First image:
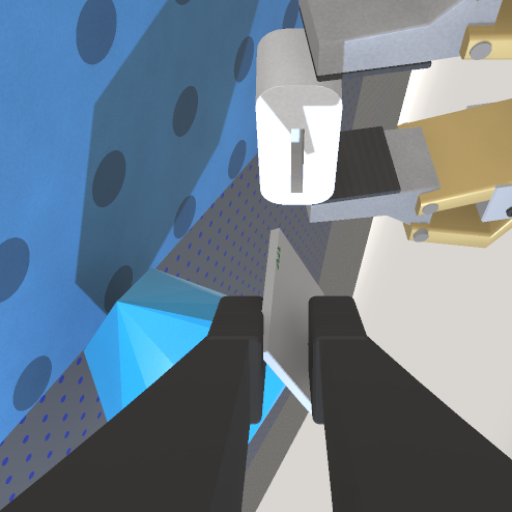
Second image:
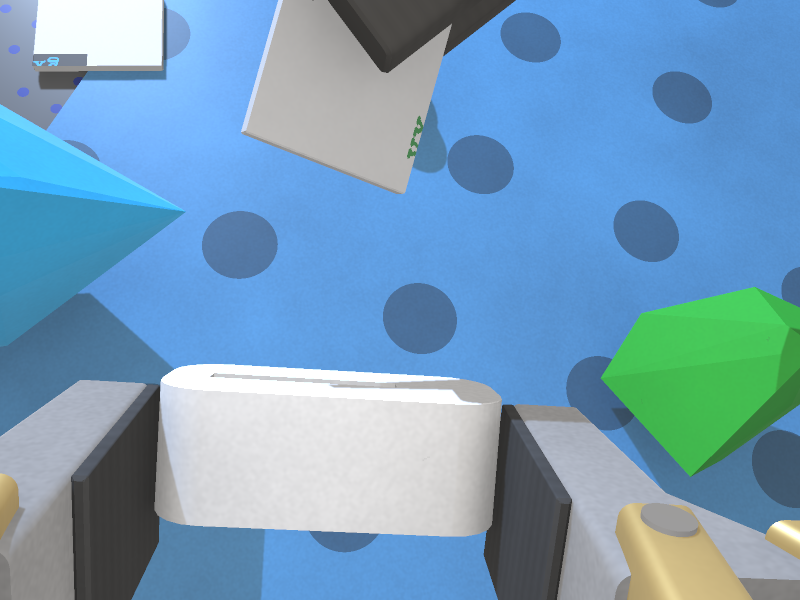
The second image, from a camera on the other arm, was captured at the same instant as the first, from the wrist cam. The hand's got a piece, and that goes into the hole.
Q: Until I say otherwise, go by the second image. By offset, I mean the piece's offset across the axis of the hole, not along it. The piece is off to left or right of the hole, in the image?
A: Right
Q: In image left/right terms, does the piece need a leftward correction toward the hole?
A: Yes
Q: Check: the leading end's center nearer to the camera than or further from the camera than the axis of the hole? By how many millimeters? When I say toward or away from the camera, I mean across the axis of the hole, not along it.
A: nearer, 0.2 mm
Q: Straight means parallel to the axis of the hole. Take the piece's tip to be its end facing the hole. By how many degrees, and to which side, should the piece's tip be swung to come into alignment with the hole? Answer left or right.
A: 12 degrees, right
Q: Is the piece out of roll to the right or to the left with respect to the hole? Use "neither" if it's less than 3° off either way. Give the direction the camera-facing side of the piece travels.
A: right
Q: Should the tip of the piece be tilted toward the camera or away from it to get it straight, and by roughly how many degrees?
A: Away from the camera, 3°
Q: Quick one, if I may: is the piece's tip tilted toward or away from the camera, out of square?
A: Toward
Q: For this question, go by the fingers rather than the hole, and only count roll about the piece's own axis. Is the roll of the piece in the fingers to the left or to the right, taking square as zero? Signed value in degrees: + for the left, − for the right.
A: -26
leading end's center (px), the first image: (298, 263)
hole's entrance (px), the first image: (297, 162)
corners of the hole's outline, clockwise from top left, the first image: (291, 129), (304, 129), (302, 192), (290, 192)
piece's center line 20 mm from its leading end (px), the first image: (293, 335)
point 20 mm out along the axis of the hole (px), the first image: (297, 231)
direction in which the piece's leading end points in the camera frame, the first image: [0.06, -0.77, 0.63]
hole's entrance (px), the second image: (304, 380)
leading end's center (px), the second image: (327, 165)
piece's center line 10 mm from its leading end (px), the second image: (347, 94)
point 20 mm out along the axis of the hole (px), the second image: (314, 233)
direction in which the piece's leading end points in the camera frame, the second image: [-0.27, 0.96, -0.02]
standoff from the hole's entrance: 29.0 mm
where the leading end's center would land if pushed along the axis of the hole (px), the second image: (313, 380)
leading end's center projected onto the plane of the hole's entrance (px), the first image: (297, 159)
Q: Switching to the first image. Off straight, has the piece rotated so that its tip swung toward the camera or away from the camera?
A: Away from the camera
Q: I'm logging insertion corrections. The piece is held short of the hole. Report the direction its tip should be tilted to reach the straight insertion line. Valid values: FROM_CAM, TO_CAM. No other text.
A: TO_CAM
